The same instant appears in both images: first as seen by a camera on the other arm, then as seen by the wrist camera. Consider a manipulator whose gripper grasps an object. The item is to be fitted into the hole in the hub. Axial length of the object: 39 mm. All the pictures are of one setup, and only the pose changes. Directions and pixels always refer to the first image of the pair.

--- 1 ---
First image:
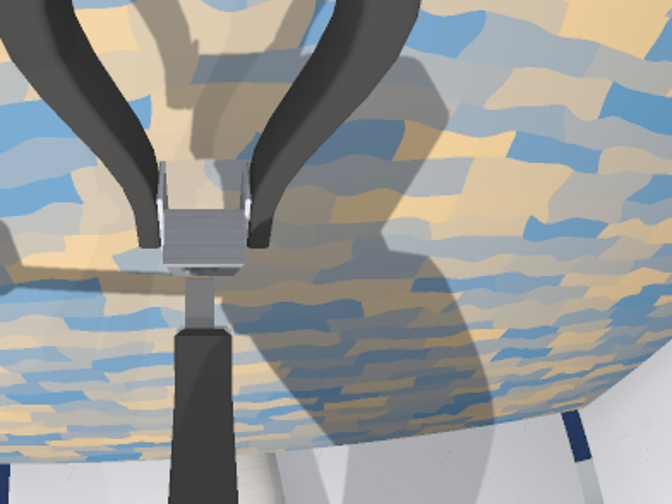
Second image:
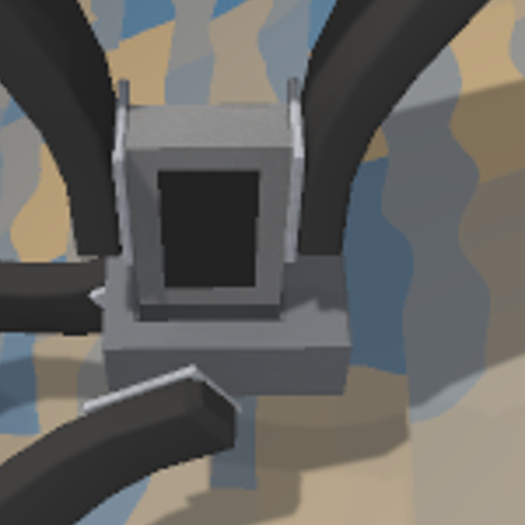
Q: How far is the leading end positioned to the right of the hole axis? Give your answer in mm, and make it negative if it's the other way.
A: 0.0

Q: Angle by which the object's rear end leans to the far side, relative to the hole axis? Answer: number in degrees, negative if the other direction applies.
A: 0

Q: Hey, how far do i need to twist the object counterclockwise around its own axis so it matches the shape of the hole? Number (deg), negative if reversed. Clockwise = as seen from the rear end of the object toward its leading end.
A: 0

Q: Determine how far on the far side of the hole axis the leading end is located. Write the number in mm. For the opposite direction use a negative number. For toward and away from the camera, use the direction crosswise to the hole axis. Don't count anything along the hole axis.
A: 0.0

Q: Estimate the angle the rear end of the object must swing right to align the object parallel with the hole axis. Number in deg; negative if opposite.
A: 0
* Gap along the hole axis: 3.1 mm

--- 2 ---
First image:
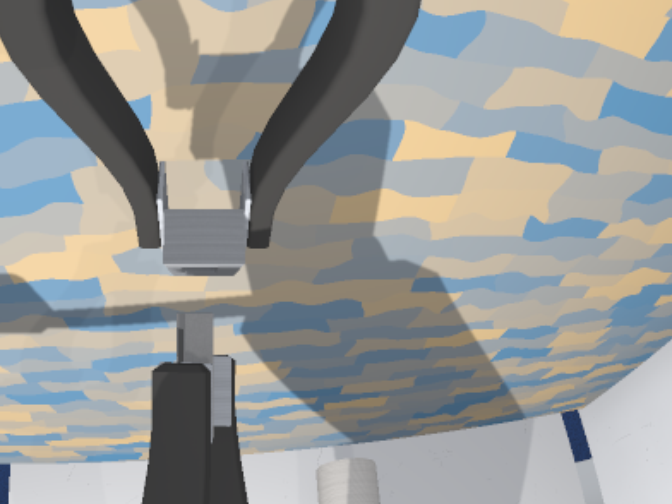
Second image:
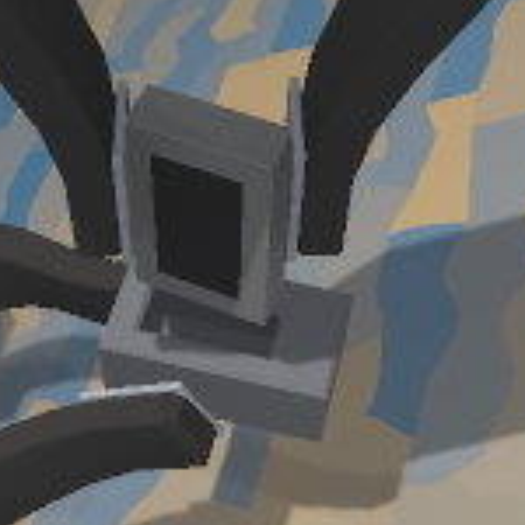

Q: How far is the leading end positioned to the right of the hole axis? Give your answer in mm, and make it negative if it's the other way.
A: -1.9

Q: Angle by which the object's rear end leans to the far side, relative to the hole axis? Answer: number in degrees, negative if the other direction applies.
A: 0

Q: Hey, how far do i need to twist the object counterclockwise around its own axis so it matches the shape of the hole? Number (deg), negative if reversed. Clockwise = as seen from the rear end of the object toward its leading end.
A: 9

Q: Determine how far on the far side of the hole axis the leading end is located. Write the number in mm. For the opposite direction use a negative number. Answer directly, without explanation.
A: 0.5

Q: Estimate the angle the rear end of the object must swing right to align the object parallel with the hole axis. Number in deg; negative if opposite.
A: 0
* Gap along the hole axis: 13.6 mm

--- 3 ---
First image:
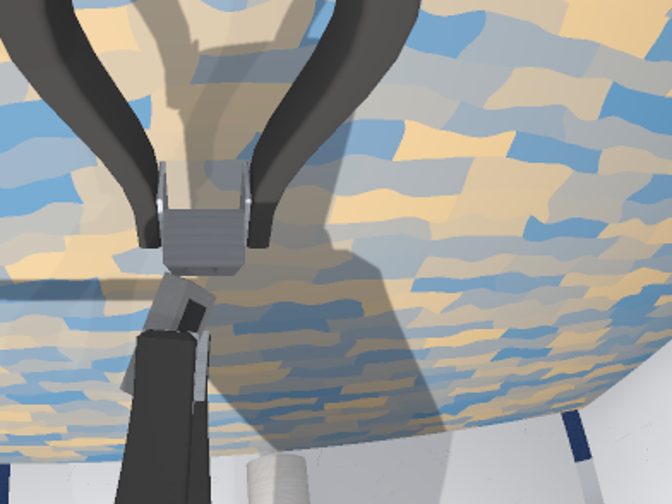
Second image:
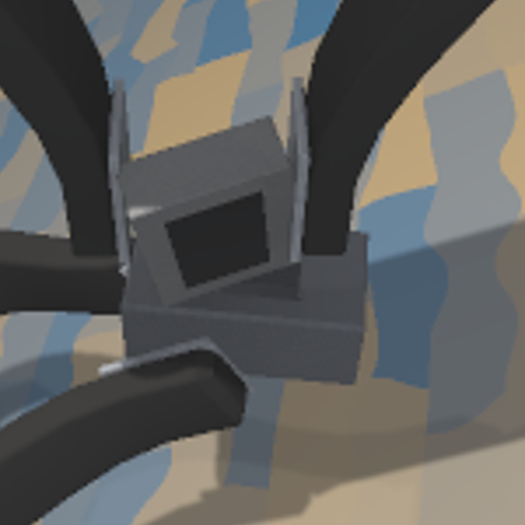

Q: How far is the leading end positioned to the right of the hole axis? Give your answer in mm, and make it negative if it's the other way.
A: -2.4

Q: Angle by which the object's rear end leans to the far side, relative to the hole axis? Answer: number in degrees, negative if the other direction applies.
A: -3

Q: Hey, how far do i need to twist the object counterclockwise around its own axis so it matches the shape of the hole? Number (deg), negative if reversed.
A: -24

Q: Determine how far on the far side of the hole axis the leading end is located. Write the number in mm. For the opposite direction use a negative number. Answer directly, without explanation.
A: -1.5

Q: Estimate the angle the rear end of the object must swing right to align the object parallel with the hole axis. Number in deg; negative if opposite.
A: 21
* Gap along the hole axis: 4.5 mm

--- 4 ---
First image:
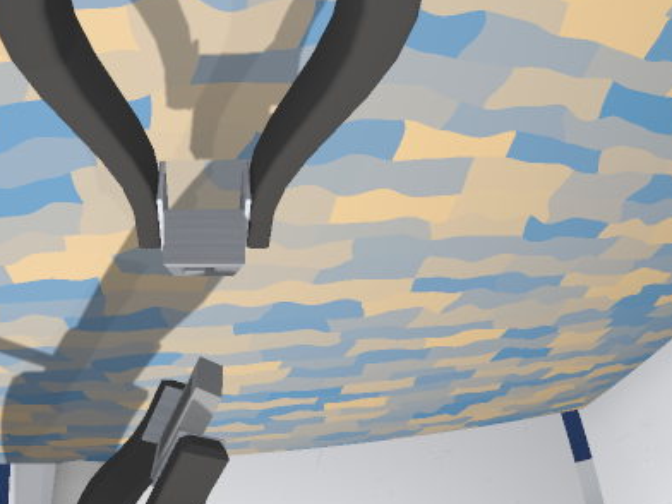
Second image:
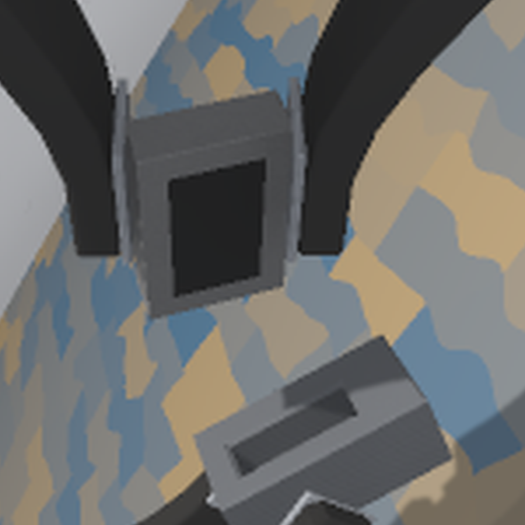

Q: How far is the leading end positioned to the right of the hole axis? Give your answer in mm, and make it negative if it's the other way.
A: 3.5

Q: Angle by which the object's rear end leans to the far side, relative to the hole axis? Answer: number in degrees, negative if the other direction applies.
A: 19

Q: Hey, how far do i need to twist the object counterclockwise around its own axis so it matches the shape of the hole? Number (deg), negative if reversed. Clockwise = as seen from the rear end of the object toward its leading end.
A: 2

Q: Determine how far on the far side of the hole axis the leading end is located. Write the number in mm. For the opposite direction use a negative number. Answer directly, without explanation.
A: -0.2

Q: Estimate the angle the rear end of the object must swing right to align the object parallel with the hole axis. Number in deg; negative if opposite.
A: 24
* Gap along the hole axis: 33.9 mm

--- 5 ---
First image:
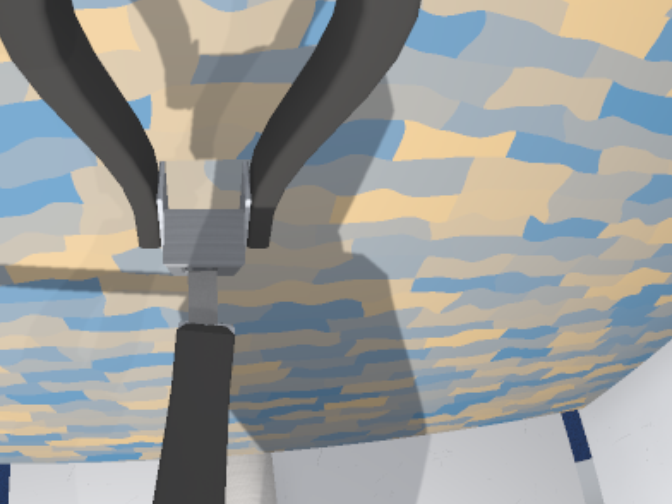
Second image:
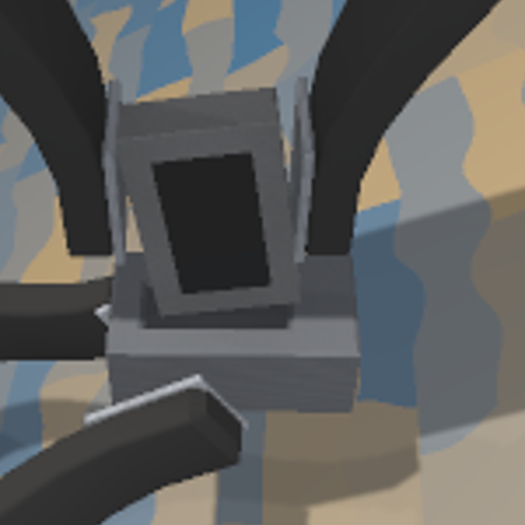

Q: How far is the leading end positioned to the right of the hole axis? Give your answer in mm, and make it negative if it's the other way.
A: 1.2

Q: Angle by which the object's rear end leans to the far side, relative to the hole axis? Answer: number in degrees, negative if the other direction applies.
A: -8

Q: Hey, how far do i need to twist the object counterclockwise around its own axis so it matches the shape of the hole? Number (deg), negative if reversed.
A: -1

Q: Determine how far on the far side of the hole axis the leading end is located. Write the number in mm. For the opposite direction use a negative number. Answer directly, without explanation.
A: 2.2

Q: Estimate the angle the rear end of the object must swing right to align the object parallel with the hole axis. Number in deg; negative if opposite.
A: -1
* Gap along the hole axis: 2.1 mm
